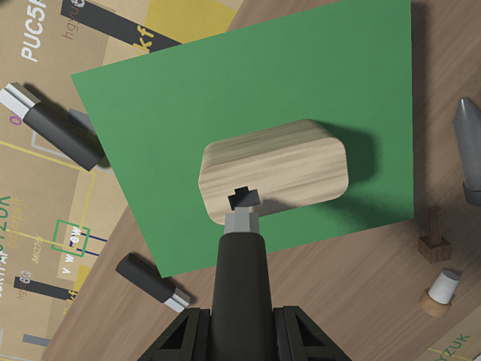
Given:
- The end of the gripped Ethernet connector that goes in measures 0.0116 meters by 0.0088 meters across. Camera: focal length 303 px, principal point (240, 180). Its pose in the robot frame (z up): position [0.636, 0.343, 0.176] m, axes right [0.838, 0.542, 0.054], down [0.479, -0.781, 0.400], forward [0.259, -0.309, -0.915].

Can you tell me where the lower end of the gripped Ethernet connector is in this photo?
(241, 219)
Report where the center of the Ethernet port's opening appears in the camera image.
(244, 200)
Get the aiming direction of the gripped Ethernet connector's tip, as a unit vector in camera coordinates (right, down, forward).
[0.00, -0.44, 0.90]
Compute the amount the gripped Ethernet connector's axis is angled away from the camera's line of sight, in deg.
33 deg
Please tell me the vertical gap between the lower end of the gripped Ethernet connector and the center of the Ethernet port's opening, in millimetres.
13 mm
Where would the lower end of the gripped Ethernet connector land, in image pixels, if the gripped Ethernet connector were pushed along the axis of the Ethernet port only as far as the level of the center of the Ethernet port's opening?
(240, 203)
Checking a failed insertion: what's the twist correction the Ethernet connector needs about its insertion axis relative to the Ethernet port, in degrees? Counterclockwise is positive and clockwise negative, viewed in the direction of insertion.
13°
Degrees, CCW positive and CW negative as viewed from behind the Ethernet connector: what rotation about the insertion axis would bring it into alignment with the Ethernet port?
13°
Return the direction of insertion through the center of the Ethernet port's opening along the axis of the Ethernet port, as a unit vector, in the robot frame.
[0.00, 0.00, -1.00]
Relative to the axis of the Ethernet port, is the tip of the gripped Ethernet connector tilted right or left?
Right
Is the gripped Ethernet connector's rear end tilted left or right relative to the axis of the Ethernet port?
Left
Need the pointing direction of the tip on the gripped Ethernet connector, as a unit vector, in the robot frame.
[0.02, 0.07, -1.00]
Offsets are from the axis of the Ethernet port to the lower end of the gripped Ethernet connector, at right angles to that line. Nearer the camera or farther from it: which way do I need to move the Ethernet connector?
Nearer the camera.
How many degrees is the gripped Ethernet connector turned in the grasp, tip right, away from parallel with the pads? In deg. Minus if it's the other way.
1
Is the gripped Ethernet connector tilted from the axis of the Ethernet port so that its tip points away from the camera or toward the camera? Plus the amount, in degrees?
Toward, 2 deg
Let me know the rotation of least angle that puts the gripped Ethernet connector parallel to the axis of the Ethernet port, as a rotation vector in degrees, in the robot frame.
[-4, 1, 0]
